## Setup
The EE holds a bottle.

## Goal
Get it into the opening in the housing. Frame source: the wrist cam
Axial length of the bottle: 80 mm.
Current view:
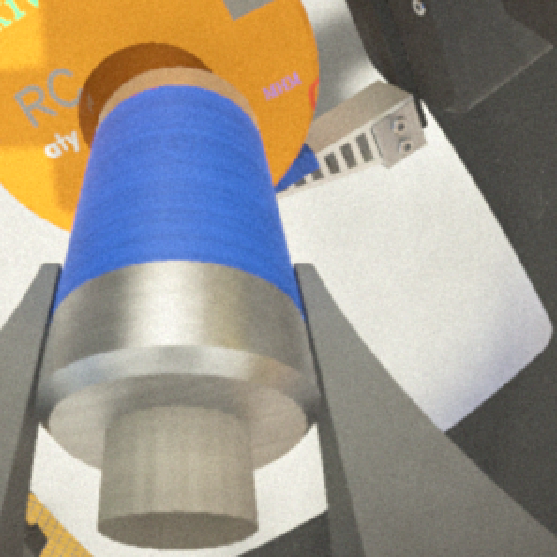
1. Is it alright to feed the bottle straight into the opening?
Not yet. Tilt the bottle's rear end 4.4° to the right and 7.2° nearer to the camera, pivoting on its leading end. Shift the bottle 5.2 mm to the left. Then guide it straight in.
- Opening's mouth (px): (151, 114)
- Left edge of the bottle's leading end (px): (107, 141)
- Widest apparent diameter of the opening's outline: 147 px
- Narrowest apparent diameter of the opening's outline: 137 px
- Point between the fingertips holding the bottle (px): (177, 274)
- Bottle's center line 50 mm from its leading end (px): (177, 325)
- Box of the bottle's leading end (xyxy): [107, 72, 248, 192]
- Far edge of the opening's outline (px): (159, 179)
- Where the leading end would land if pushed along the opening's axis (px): (173, 112)
